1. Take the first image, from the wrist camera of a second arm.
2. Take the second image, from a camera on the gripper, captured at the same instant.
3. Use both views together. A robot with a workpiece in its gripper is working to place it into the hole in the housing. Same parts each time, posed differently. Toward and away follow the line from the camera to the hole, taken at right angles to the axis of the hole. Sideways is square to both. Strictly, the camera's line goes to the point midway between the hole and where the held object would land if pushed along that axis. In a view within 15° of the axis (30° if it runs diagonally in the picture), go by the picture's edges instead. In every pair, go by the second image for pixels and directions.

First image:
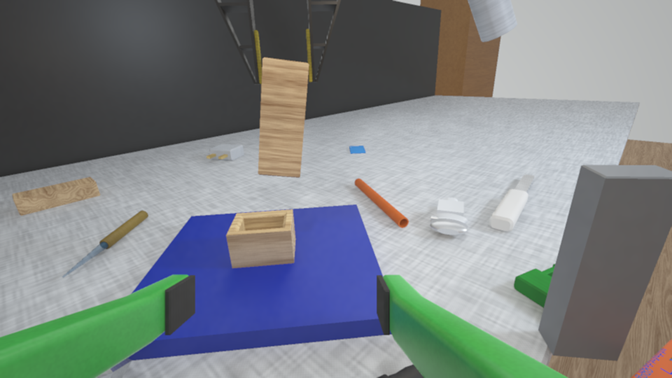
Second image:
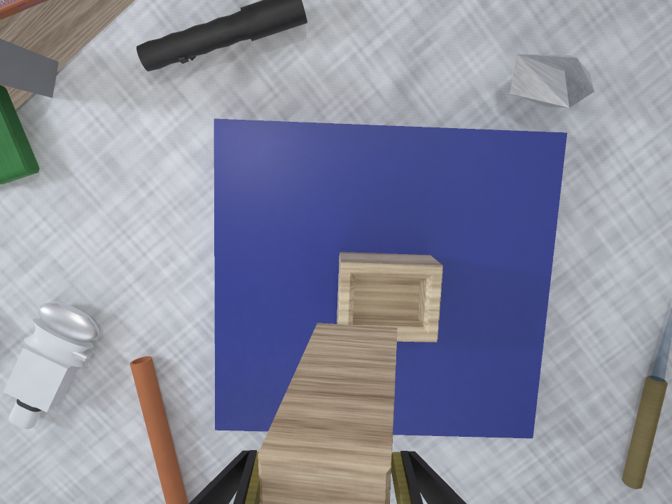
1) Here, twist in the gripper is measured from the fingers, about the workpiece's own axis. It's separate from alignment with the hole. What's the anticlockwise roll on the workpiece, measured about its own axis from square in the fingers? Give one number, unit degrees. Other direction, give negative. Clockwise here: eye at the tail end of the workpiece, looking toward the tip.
0
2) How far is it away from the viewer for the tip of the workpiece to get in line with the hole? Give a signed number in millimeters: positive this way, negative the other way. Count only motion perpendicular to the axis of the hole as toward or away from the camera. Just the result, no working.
-3.0
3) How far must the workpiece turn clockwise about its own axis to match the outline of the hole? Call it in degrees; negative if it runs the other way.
2
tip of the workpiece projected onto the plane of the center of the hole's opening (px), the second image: (352, 321)
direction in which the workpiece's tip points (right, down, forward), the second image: [0.14, -0.25, 0.96]

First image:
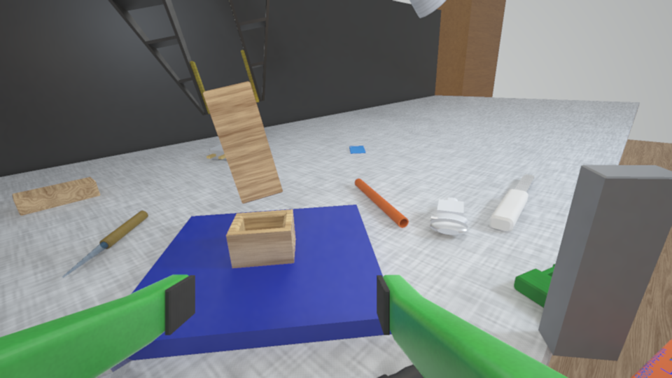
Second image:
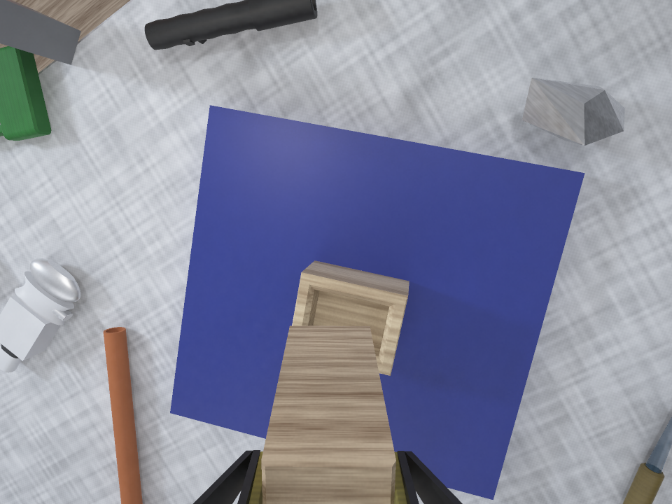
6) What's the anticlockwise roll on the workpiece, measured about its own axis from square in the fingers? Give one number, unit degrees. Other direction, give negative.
0
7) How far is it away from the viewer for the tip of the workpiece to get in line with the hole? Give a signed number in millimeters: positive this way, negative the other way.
-4.4
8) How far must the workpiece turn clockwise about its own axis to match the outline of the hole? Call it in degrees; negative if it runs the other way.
10
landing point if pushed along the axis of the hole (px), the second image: (338, 332)
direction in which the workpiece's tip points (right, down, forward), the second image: [-0.01, -0.24, 0.97]

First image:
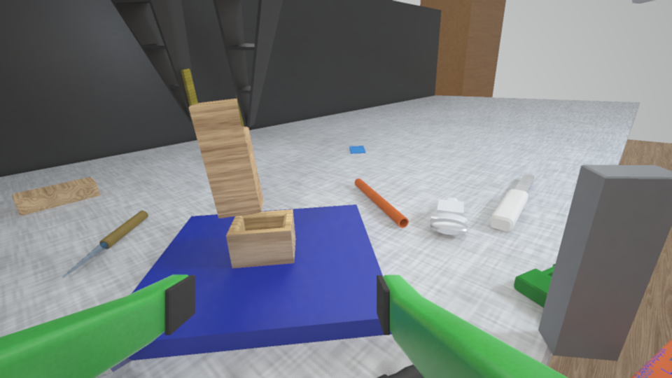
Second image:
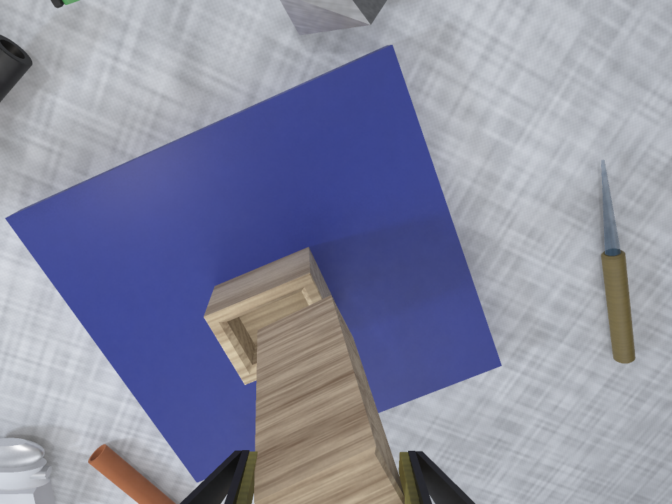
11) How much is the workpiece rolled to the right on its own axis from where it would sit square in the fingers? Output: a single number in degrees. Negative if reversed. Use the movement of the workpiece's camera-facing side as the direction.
-25
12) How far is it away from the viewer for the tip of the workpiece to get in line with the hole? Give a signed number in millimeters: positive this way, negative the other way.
5.5
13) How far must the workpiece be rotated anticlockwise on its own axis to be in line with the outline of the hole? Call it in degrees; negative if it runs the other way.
-2
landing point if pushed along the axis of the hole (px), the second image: (305, 319)
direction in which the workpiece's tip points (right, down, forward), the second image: [-0.14, -0.35, 0.93]

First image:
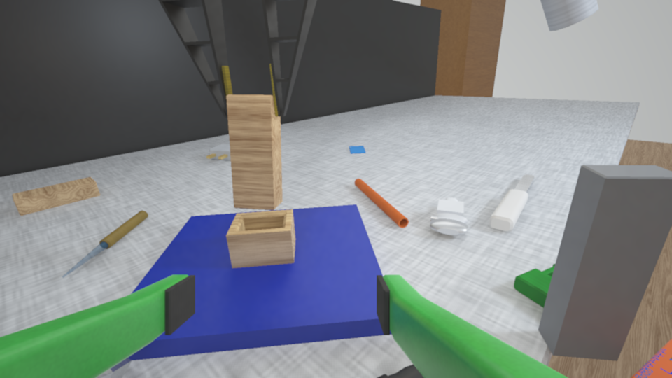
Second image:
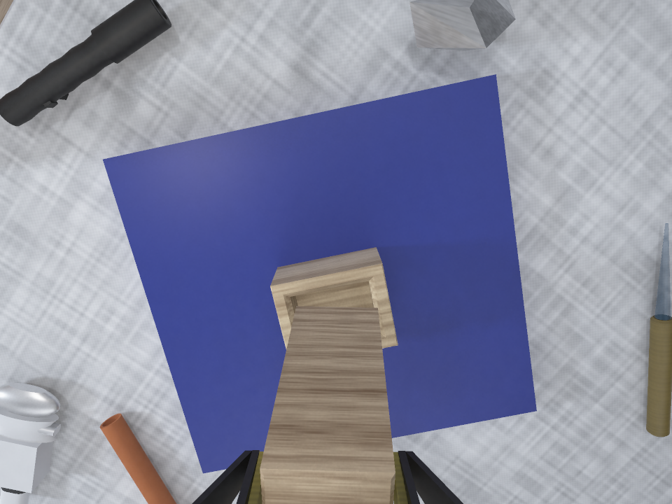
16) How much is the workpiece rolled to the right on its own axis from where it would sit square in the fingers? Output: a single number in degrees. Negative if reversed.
0
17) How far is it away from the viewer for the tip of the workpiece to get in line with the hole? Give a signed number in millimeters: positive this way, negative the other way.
-0.1
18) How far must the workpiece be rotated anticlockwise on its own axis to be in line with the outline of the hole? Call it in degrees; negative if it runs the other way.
12
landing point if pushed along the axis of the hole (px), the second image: (336, 316)
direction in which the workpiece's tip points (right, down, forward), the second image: [0.03, -0.37, 0.93]

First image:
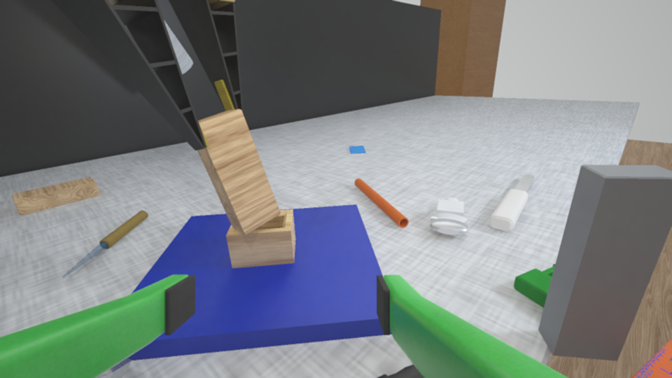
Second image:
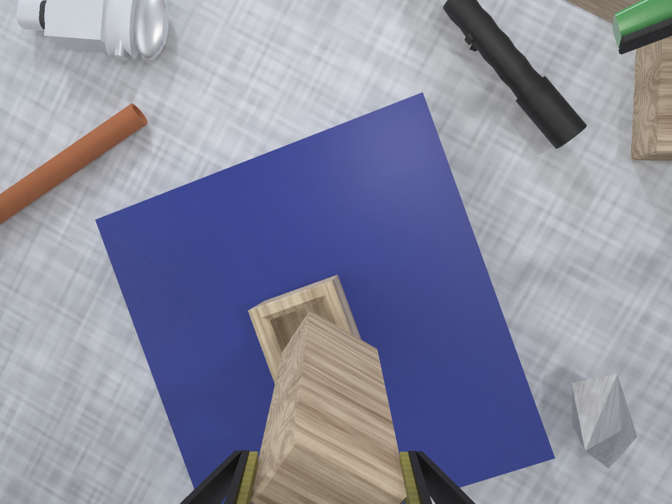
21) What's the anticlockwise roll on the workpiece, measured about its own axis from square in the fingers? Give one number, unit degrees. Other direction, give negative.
-31
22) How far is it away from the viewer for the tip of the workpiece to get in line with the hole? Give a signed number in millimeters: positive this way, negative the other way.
4.5
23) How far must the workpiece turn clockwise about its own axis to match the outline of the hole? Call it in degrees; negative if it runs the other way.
37
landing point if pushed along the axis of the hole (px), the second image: (330, 347)
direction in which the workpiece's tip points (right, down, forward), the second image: [-0.01, -0.24, 0.97]
